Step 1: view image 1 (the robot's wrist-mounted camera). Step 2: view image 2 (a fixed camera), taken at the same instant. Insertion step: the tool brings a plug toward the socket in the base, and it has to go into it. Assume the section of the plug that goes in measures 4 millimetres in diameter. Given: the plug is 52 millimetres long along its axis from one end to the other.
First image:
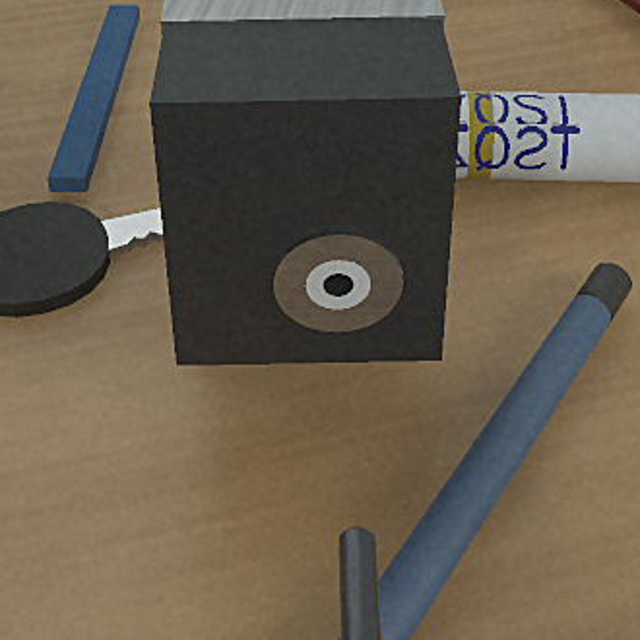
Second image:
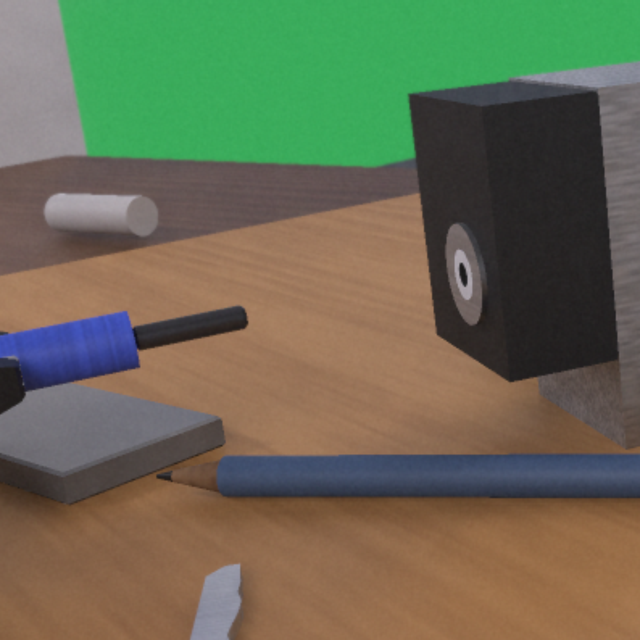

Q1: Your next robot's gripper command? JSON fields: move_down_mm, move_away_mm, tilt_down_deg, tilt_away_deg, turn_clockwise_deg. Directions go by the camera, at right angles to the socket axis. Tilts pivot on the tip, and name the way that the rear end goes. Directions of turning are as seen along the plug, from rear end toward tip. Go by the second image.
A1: {"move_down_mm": -0.5, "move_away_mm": 0.1, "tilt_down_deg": -1, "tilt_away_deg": -2, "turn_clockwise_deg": 0}
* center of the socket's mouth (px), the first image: [338, 285]
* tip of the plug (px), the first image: [356, 534]
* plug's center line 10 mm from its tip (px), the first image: [360, 626]
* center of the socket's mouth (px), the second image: [463, 274]
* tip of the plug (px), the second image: [245, 316]
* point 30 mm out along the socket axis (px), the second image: [292, 305]
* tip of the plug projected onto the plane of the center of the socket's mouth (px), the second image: [464, 277]
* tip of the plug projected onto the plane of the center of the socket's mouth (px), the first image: [339, 287]
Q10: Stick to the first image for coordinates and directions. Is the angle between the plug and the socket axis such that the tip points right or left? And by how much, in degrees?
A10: right, 1.3°
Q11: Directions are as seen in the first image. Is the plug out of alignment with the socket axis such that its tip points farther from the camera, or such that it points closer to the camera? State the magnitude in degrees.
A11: closer, 1.7°
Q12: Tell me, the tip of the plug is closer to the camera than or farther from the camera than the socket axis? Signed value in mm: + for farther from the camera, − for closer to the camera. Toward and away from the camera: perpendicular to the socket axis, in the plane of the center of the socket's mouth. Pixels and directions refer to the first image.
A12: +0.5
